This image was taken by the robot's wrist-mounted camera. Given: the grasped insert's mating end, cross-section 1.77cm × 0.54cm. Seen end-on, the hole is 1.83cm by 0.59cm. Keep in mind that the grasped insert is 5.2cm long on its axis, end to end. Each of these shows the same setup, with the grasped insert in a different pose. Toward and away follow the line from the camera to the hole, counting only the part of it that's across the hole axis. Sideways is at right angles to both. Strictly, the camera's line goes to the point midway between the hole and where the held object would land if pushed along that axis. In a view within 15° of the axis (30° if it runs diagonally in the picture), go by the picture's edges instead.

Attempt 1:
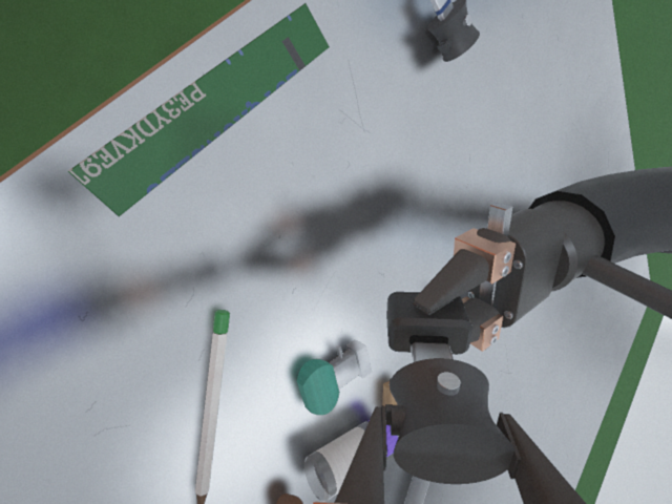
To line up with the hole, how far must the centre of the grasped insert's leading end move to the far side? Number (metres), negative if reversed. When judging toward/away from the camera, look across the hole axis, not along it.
0.0000

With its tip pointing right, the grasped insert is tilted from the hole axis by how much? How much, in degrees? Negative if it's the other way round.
0.0

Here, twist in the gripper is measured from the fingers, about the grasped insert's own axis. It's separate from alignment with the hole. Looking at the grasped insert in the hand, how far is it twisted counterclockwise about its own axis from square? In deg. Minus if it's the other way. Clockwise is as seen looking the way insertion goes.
0.0

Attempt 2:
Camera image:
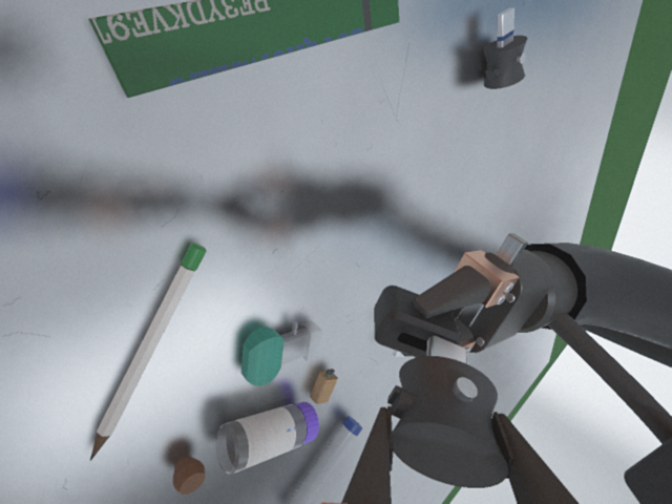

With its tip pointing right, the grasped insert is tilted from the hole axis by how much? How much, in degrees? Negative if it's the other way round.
11.1

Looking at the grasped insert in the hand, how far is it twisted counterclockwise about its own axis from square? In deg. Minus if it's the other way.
-18.8

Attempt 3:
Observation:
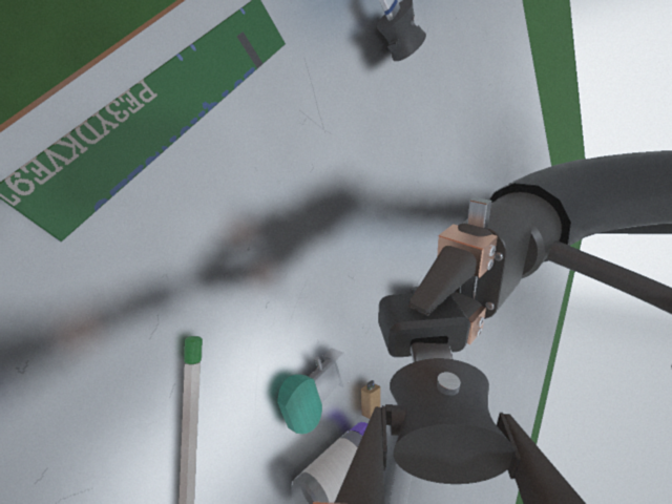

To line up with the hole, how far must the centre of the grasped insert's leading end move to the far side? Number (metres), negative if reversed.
-0.0016

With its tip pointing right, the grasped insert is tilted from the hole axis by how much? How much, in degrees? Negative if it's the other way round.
10.2

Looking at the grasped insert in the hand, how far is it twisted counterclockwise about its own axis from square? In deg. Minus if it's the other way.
0.0

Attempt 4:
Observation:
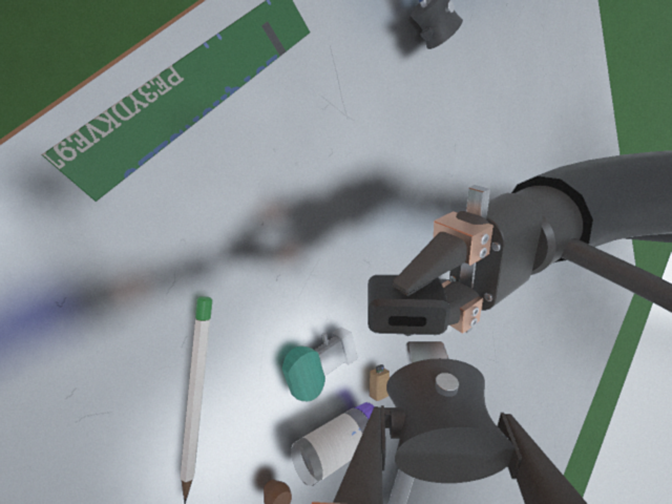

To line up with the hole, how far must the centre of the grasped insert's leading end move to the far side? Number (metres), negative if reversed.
-0.0071

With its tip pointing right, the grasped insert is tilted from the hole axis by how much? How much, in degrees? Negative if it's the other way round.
-2.1

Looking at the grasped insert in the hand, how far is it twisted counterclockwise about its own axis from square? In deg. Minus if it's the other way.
-0.1

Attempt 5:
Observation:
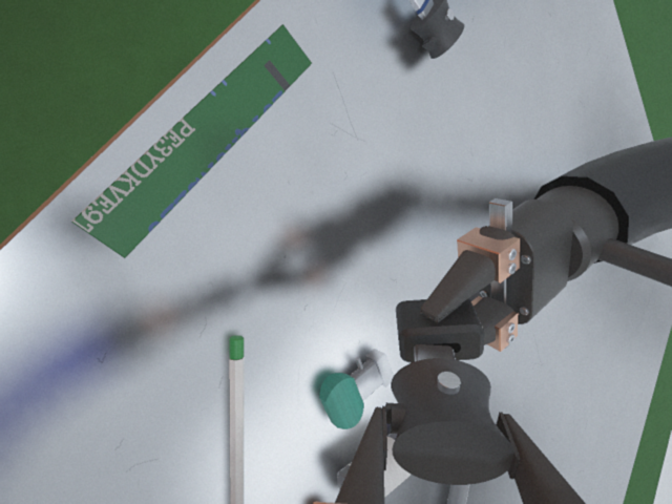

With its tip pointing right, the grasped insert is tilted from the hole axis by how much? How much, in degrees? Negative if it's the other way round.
1.4

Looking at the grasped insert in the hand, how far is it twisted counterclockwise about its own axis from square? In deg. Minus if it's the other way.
0.0

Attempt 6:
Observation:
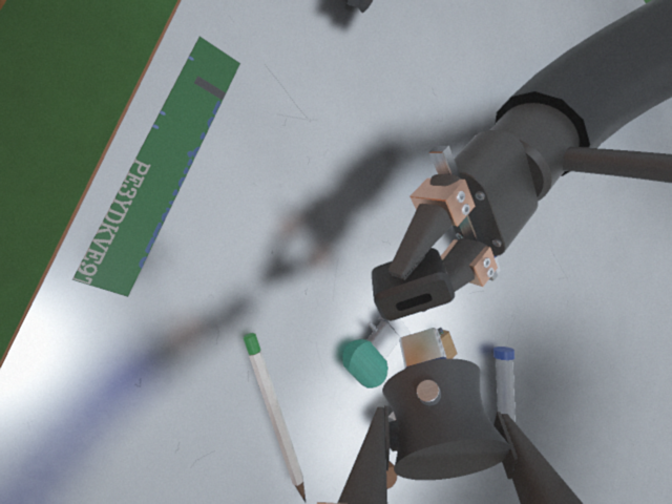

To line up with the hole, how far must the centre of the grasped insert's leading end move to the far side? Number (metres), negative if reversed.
-0.0011

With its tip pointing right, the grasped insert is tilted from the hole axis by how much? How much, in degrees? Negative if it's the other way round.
-1.7

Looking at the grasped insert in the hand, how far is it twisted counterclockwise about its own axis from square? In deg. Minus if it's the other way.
21.6

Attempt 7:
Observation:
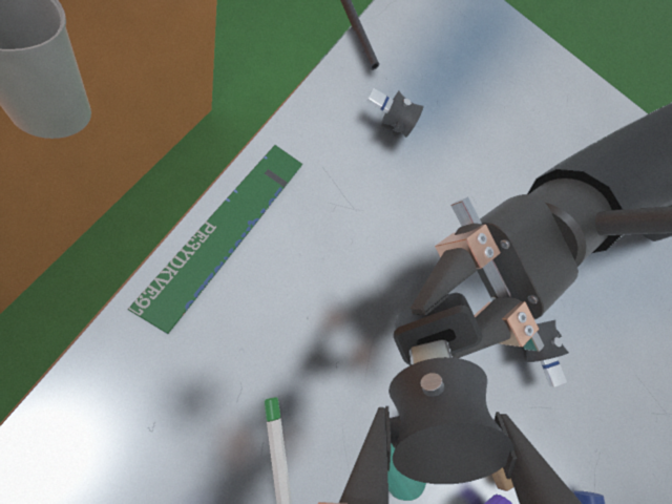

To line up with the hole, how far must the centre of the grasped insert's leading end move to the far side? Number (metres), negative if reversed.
-0.0025

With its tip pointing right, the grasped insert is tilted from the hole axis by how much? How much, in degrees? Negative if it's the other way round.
-4.4

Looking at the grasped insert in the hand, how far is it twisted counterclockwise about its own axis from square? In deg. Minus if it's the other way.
20.6

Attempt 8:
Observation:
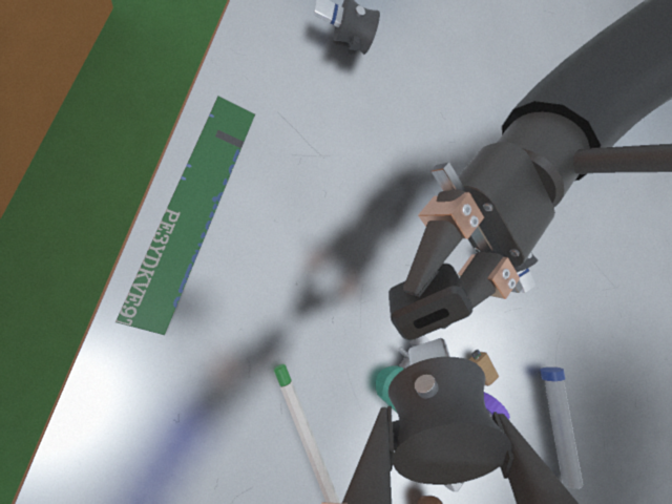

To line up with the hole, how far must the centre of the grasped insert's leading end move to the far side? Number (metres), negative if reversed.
-0.0030

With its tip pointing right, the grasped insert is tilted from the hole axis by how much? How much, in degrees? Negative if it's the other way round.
0.0

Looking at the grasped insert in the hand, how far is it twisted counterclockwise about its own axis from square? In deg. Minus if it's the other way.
27.9
